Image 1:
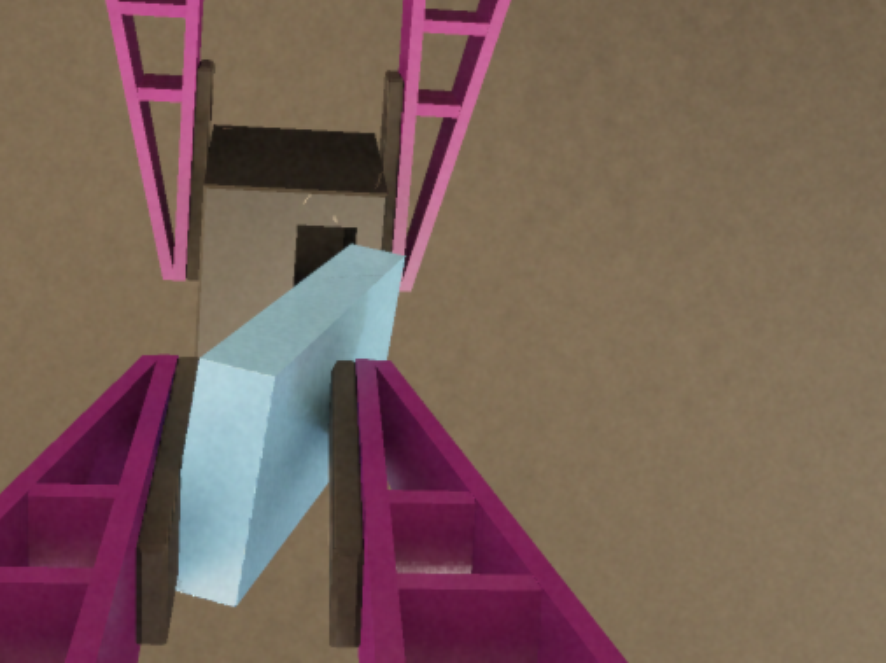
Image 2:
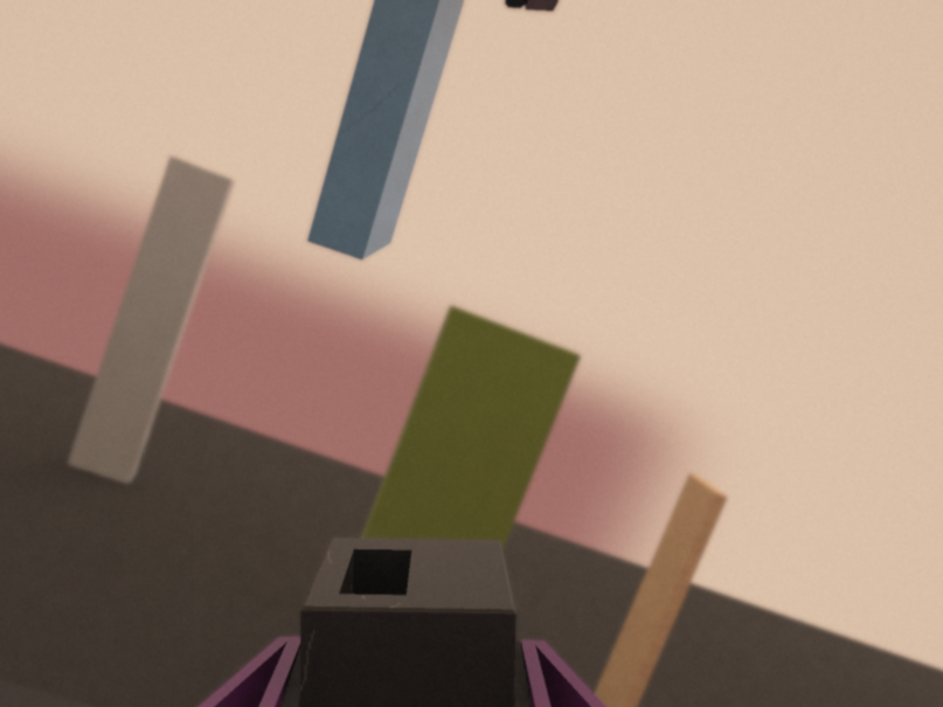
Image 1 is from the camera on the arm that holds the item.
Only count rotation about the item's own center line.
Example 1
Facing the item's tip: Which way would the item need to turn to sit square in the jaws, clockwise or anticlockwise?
Clockwise
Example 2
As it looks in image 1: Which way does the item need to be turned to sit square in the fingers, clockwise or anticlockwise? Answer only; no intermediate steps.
Anticlockwise
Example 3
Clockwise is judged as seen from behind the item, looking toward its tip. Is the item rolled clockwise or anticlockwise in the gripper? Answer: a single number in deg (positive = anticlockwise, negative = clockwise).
-8
